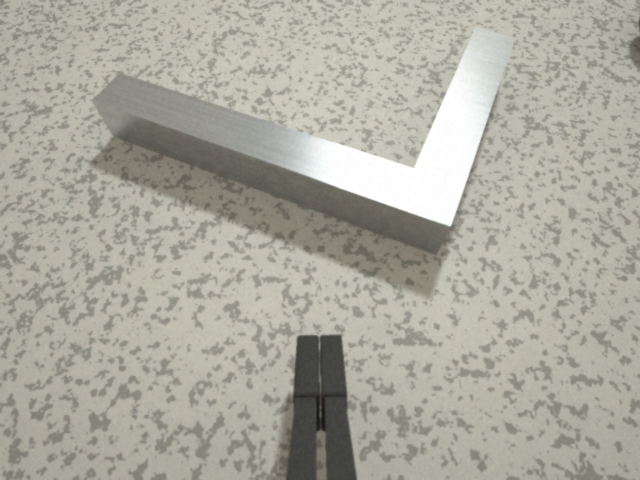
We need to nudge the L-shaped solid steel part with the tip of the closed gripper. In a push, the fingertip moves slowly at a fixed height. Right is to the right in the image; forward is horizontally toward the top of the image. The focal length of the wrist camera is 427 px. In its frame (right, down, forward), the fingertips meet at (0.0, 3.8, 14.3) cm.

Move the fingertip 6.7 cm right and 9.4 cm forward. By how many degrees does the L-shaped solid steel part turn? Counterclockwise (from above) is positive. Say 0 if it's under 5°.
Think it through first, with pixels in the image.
The push goes from (319, 351) to (470, 143).
In the image, it goes mostly up.
The center of mass is at (345, 141).
The push's line passes right of the center of mass.
Pushing up, right of the center of mass, turns it counterclockwise.
Answer: 28
